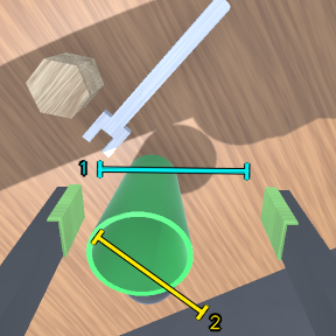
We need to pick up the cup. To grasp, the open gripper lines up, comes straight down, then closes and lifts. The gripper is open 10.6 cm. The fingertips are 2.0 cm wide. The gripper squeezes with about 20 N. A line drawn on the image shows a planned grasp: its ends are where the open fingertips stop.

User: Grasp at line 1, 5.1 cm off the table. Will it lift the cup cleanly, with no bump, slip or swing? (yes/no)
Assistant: no
